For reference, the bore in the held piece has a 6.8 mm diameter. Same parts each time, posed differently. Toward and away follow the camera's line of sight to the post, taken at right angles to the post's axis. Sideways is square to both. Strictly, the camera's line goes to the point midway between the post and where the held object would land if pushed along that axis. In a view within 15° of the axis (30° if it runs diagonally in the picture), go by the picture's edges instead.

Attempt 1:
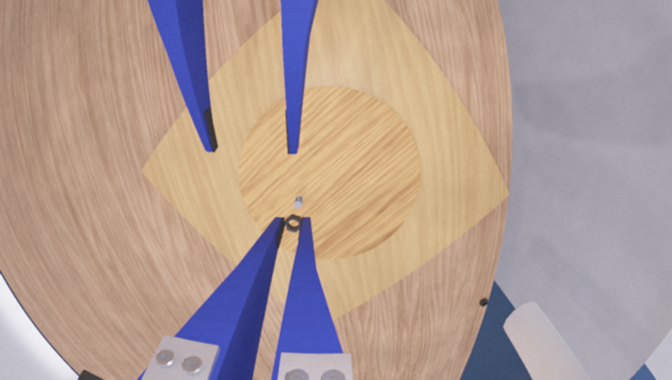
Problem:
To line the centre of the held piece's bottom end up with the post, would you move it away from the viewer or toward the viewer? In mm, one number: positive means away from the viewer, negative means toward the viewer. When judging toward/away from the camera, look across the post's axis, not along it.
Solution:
0.0
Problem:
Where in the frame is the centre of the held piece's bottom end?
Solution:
[294, 221]
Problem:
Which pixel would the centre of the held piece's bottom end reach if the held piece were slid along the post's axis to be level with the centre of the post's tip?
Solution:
[297, 205]
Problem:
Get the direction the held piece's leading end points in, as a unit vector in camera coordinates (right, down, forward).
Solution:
[0.00, -0.36, 0.93]

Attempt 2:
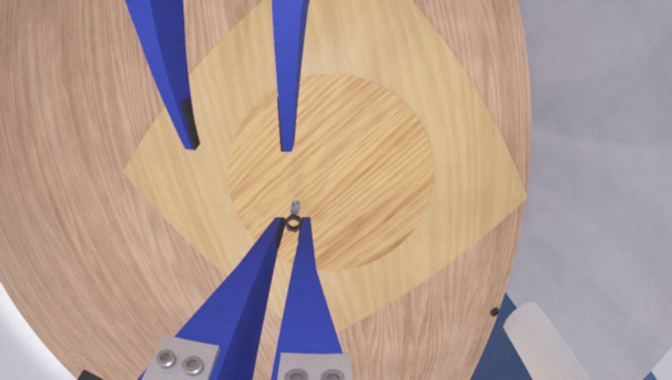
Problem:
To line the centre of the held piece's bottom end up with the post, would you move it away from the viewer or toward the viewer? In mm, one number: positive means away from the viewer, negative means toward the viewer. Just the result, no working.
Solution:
-6.5
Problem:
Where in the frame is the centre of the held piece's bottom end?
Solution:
[293, 221]
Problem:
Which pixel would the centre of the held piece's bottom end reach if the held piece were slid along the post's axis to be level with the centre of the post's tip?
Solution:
[294, 220]
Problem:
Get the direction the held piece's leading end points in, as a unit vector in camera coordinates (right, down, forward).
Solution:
[-0.07, -0.36, 0.93]

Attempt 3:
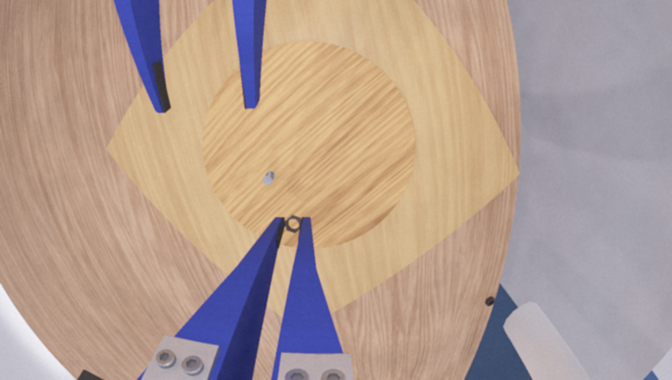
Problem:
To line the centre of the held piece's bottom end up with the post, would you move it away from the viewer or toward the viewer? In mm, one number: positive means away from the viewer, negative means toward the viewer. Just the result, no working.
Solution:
-19.5
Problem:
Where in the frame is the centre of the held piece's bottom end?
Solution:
[294, 223]
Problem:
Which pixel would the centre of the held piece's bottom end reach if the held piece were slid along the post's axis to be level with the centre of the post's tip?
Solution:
[294, 221]
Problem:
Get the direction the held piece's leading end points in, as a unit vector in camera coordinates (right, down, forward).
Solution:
[0.01, -0.04, 1.00]

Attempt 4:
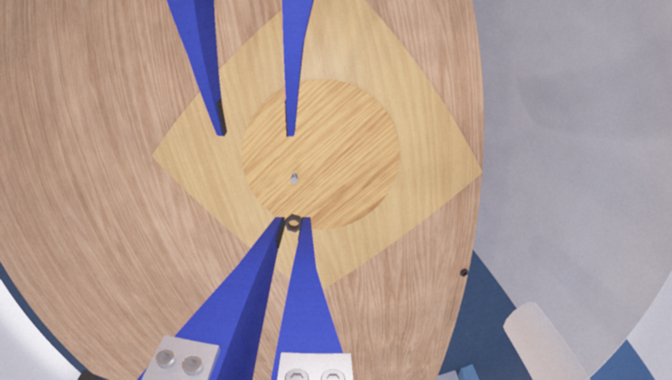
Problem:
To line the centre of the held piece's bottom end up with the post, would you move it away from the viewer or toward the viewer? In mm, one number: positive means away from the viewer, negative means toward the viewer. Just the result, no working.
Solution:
-1.9
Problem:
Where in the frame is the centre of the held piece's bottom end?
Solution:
[294, 220]
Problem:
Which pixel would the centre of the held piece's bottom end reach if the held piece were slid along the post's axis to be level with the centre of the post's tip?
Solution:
[298, 183]
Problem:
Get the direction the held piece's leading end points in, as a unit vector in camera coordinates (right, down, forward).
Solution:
[-0.04, -0.41, 0.91]

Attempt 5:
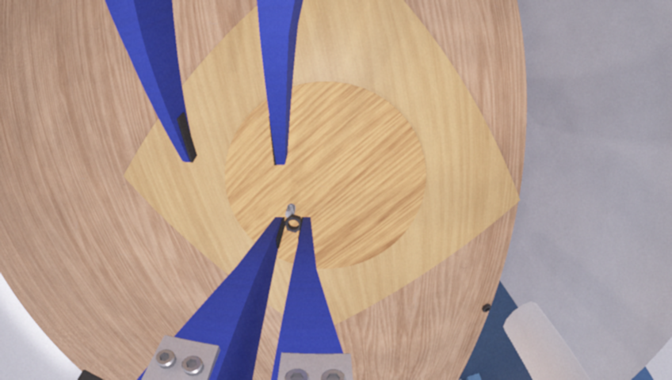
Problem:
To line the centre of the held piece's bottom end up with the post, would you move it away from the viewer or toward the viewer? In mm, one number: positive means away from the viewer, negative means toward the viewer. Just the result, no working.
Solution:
-0.6
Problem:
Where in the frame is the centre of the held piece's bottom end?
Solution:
[294, 221]
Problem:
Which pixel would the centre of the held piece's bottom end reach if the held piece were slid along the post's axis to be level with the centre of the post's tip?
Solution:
[295, 216]
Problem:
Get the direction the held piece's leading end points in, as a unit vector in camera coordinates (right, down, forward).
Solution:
[0.00, -0.33, 0.95]

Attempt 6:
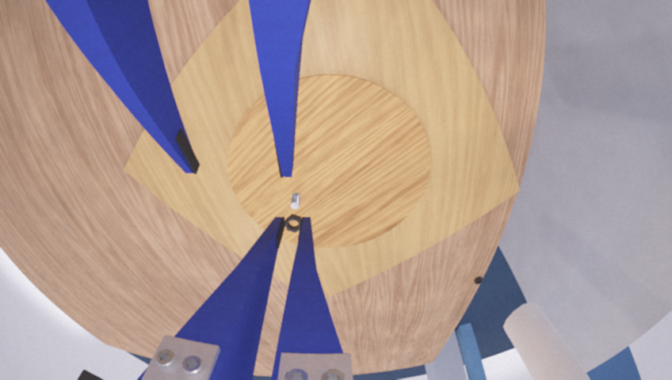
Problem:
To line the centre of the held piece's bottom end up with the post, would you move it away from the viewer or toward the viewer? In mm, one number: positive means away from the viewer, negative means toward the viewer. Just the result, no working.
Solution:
-1.8
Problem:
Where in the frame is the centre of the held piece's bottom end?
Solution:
[294, 221]
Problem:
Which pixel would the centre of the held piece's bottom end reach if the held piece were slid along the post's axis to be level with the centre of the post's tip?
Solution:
[295, 208]
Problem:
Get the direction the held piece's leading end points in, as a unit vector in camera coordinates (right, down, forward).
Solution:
[0.00, -0.36, 0.93]

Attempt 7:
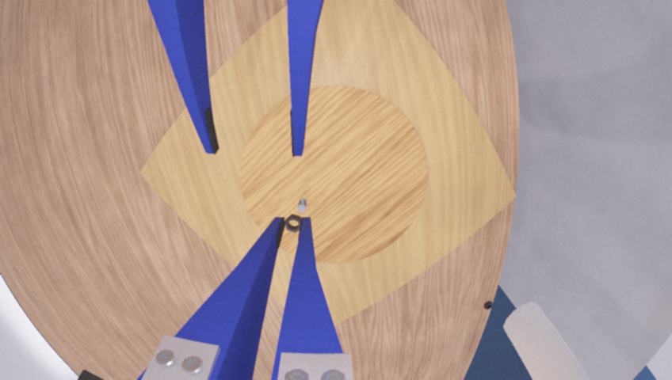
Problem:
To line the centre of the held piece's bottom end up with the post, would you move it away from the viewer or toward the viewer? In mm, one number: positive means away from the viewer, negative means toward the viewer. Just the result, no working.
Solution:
-0.9
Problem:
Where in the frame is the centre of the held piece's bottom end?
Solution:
[294, 221]
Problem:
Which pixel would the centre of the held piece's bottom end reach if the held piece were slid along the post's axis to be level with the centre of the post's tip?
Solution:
[297, 208]
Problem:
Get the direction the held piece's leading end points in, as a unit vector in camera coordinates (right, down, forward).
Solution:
[0.02, -0.38, 0.92]

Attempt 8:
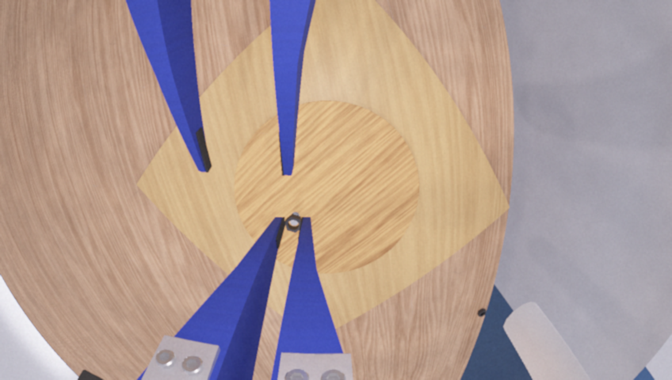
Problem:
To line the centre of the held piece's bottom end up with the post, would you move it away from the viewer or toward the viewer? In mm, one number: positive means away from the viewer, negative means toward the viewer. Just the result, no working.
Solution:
+10.1
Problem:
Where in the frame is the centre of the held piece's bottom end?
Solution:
[294, 221]
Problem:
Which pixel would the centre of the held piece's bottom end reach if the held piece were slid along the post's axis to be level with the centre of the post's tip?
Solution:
[296, 209]
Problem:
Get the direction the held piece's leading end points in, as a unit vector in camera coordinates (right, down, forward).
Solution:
[0.00, -0.35, 0.94]
